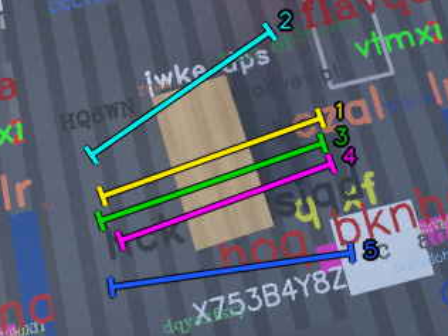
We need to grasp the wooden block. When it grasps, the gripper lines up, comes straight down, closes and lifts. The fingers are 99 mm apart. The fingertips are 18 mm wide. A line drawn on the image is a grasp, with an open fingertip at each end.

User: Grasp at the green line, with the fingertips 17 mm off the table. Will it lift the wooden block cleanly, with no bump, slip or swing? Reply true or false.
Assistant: true
